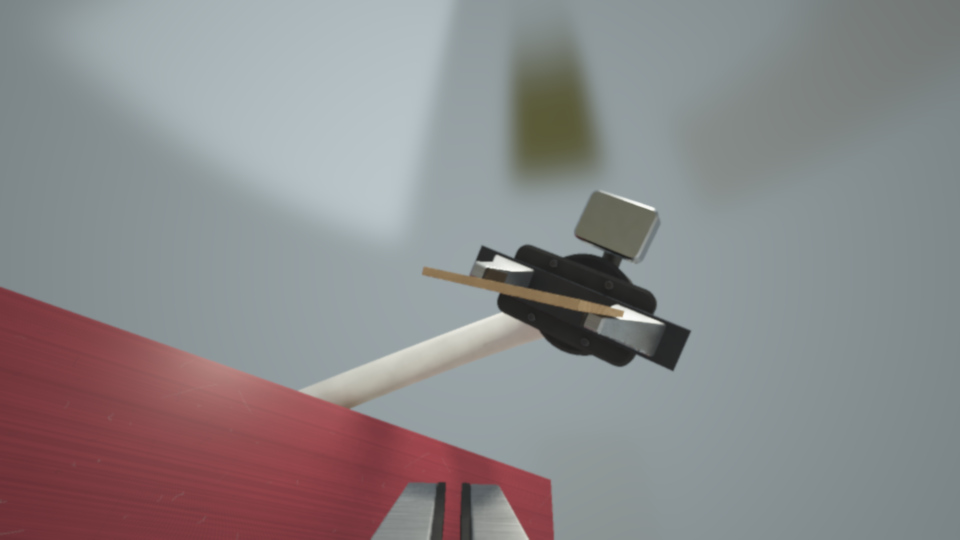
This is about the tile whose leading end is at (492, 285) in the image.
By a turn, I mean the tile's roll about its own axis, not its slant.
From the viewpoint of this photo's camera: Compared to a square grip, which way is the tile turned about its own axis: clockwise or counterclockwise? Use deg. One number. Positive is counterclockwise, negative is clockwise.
11.0

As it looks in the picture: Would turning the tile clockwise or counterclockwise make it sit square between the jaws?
Clockwise

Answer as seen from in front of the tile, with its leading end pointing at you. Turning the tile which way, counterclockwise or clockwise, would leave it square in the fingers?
Clockwise

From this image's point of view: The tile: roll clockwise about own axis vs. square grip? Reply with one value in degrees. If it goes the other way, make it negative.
-11.0
